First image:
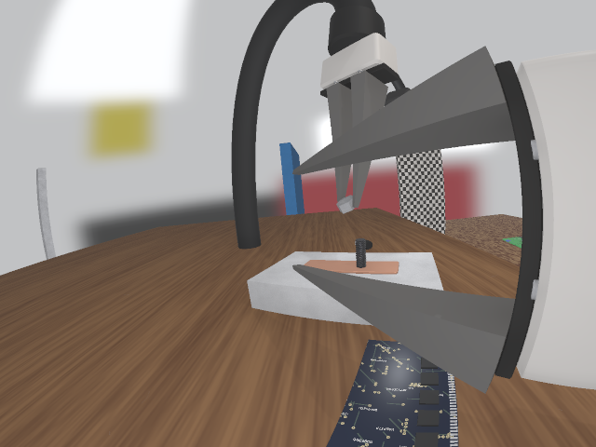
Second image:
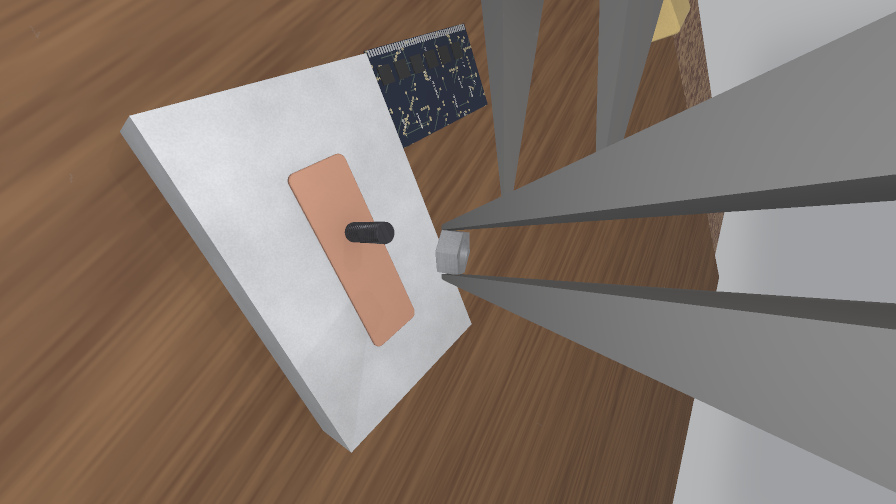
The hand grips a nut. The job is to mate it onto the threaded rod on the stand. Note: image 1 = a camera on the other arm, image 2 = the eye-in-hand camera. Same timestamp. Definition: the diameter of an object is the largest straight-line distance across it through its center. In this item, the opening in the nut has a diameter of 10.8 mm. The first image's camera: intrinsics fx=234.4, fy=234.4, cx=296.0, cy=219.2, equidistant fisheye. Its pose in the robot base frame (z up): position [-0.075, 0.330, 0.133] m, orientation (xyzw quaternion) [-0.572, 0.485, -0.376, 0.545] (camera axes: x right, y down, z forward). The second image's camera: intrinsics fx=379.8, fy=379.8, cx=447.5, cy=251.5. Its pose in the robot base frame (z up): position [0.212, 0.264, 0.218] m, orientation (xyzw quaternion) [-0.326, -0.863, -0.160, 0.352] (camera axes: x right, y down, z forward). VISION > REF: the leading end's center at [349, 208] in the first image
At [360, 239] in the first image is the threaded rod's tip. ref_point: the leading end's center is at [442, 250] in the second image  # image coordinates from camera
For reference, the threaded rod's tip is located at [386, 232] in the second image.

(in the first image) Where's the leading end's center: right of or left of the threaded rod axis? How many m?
0.0085 m left

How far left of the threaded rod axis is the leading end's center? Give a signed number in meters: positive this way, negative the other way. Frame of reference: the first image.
0.0085

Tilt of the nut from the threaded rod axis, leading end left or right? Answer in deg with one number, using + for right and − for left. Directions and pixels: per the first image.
22

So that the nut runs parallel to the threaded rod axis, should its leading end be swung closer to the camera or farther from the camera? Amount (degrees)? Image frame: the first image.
17° closer

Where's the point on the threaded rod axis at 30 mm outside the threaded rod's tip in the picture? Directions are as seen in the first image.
[358, 207]

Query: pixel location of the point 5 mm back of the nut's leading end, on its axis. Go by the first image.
[346, 203]

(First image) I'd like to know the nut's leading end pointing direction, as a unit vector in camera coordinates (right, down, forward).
[0.52, 0.81, 0.27]

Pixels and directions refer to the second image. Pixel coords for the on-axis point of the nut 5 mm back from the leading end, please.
[455, 252]

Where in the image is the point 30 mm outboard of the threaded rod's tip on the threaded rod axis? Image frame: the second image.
[433, 233]

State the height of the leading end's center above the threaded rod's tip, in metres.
0.0296

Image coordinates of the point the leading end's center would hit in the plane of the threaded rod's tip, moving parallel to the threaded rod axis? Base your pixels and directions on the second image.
[396, 247]

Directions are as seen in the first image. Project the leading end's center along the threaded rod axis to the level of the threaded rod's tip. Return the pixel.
[351, 240]
